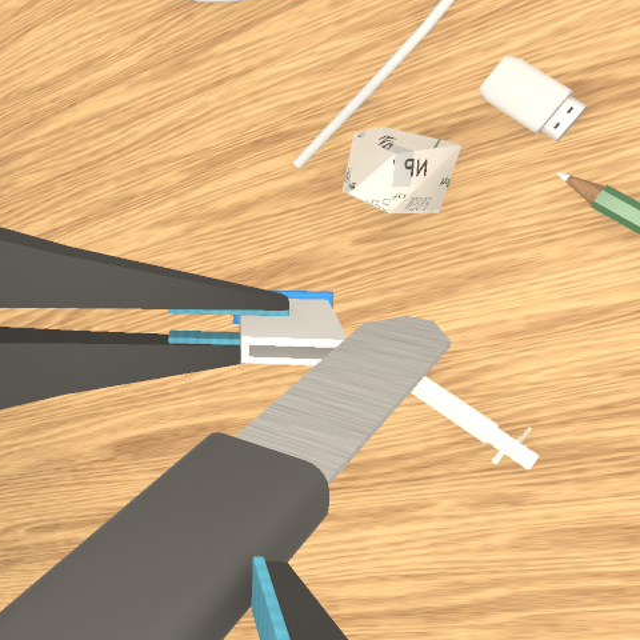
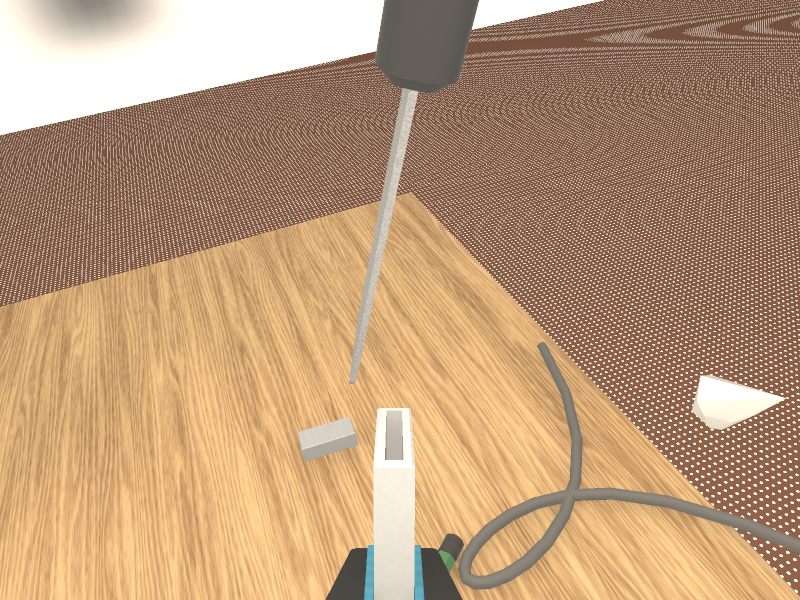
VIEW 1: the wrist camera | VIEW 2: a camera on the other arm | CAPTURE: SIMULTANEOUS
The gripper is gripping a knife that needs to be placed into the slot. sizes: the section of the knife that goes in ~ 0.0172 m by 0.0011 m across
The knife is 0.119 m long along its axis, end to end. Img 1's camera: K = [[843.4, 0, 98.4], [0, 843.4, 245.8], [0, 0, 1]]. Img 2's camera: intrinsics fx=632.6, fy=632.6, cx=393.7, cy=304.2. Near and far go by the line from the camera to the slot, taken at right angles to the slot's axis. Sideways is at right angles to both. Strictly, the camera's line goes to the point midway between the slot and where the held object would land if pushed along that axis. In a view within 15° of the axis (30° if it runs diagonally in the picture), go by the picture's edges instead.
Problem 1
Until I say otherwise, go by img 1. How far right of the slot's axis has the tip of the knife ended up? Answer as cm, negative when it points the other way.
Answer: 2.5
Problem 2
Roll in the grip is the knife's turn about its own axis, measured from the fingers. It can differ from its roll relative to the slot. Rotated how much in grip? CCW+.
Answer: +5.8°
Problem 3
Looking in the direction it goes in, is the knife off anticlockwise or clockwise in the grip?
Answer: anticlockwise
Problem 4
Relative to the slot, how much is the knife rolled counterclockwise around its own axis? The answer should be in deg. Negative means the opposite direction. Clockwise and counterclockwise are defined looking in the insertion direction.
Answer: 0.0
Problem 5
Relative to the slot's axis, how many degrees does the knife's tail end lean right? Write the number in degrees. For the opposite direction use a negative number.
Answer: -32.4
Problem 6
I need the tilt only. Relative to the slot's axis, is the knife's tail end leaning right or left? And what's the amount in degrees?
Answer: Left, 32.4°
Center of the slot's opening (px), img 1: (294, 352)
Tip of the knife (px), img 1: (420, 319)
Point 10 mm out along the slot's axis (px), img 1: (298, 366)
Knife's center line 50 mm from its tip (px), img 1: (306, 432)
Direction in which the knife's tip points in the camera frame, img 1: [0.63, -0.30, 0.71]
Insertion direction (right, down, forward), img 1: [0.15, -0.16, 0.98]
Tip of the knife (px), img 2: (351, 373)
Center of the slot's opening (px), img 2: (394, 433)
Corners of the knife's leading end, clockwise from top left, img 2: (351, 362), (354, 363), (351, 384), (348, 383)
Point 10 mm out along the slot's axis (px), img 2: (394, 371)
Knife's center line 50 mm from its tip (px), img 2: (398, 144)
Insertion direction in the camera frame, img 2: [0.00, 0.98, 0.21]
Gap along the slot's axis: 0.2 cm
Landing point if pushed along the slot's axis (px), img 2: (351, 381)
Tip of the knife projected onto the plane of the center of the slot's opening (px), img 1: (418, 317)
